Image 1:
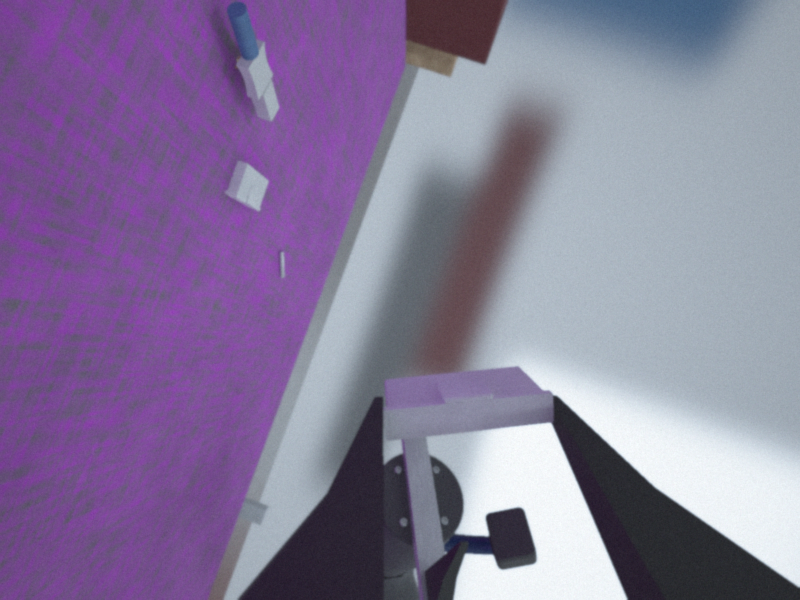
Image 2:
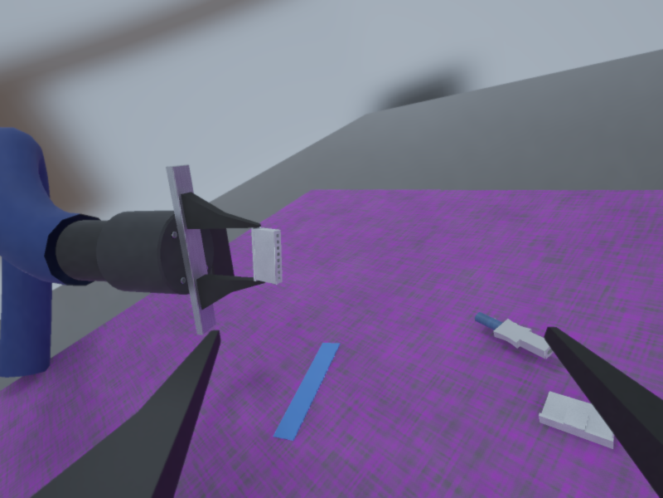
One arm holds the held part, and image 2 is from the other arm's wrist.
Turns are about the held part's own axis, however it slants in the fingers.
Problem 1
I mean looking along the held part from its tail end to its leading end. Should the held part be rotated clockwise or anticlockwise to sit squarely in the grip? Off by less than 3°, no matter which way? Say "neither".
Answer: Clockwise

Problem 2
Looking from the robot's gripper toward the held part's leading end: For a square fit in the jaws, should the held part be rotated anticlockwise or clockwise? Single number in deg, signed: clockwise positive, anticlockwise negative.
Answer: +5

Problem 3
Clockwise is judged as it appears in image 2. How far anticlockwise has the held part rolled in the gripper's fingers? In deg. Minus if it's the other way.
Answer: -5

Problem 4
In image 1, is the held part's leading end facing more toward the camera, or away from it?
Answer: Away

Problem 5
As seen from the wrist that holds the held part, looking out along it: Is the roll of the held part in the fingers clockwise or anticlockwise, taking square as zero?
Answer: Anticlockwise
